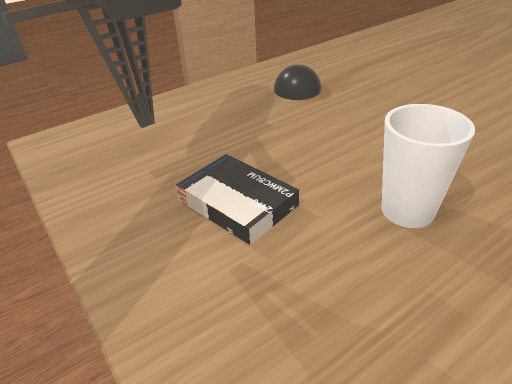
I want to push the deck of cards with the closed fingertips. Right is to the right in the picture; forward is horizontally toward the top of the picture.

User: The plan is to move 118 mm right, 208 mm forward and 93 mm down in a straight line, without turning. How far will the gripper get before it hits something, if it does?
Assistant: About 230 mm
